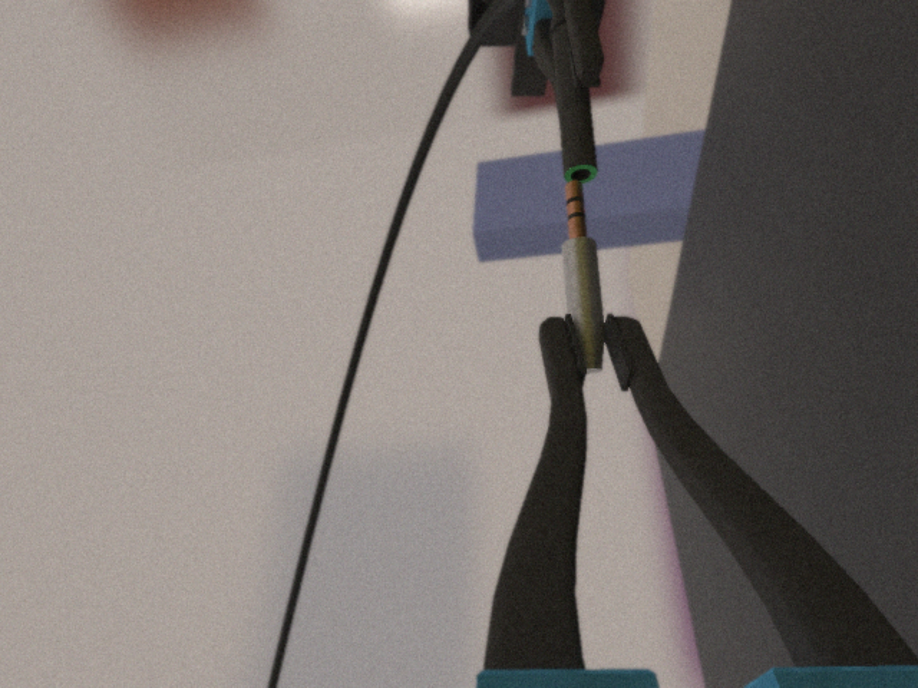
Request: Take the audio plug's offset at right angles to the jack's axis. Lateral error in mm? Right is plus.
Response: -1.5 mm
